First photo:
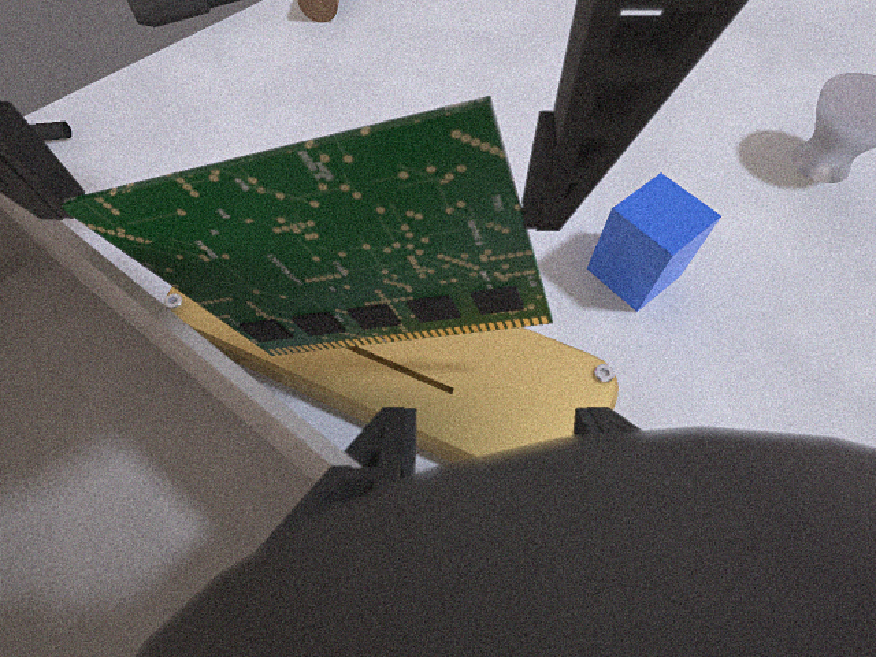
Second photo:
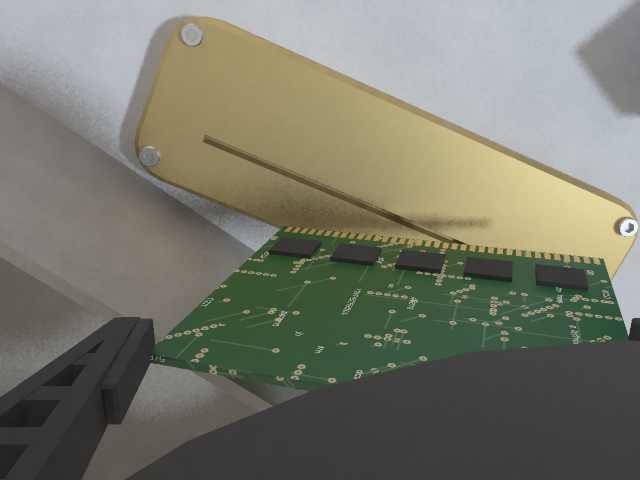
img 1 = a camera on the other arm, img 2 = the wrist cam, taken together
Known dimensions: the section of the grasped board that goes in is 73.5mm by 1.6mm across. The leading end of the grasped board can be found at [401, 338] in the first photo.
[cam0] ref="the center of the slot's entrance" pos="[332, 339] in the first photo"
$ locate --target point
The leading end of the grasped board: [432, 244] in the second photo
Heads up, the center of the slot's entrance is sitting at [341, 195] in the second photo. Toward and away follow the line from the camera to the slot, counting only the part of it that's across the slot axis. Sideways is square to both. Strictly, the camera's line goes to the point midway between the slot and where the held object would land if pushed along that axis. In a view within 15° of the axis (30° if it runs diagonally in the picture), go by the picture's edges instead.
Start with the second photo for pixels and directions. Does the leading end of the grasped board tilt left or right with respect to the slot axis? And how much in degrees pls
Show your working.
Leading end at [432, 244]
50 mm back along its center line: [392, 352]
If it were straight, that would be at [492, 347]
The difference has a component of 94.9 px left
At about 6.36 px/mm, that's 94.9 / 6.36 = 14.9 mm
Its back end leans asin(14.9 / 50) = 17° that way, so its leading end points right
Answer: Right, 17°
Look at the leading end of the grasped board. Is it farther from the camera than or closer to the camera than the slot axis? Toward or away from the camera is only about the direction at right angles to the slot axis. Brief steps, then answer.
The second photo: leading end at [432, 244], slot at [341, 195]
The first photo: leading end at [401, 338], slot at [332, 339]
Let g be the gap along the axis, d the offset away from the second photo's camera, and s the offset to the right in the second photo
s ≈ 16.1 mm
In the second photo it looks 15.1 mm out along the axis: 0.25 g + 0.95 d - 0.2 s = 15.1
In the first photo it looks -5.4 mm out along the axis: 0.5 g - 0.87 d - 0.02 s = -5.4
Solving: g = 16.0 mm, d = 15.1 mm
Answer: Farther
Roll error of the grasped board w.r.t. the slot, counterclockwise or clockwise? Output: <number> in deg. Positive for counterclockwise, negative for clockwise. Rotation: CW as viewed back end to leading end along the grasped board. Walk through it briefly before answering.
Across its leading end, its midline runs from [290, 229] to [595, 260]
Matched to the slot, that would run from [300, 176] to [572, 315]
So it's rolled about 23° counterclockwise
Answer: 23
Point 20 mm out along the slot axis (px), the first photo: [319, 301]
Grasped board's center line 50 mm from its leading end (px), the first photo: [293, 212]
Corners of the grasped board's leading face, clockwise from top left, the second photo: [290, 226], [595, 257], [594, 264], [290, 232]
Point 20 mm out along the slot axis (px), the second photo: [345, 218]
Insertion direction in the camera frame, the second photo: [-0.02, -0.31, 0.95]
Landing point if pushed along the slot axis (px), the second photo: [420, 223]
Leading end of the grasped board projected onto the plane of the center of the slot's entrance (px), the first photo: [404, 366]
